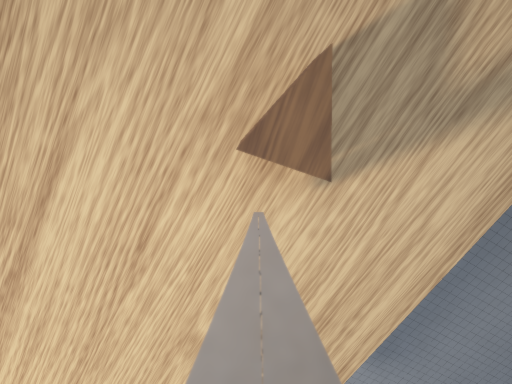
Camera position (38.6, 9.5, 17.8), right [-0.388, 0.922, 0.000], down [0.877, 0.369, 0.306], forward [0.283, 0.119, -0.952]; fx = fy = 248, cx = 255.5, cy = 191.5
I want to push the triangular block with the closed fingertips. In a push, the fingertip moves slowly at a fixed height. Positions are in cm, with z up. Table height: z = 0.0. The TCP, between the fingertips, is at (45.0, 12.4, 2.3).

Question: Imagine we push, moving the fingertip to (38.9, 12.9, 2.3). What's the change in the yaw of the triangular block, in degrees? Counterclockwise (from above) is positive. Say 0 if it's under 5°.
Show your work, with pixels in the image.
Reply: The push goes from (258, 220) to (305, 140).
In the image, it goes mostly up.
The center of mass is at (293, 126).
The push's line passes right of the center of mass.
Pushing up, right of the center of mass, turns it counterclockwise.
Answer: 27

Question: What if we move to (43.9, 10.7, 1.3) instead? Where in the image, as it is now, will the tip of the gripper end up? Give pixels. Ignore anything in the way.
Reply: (241, 193)

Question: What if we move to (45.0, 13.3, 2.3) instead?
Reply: (271, 225)

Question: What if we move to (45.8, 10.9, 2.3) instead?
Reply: (234, 222)

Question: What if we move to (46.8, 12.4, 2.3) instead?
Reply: (248, 242)

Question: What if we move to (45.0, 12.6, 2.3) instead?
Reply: (262, 222)
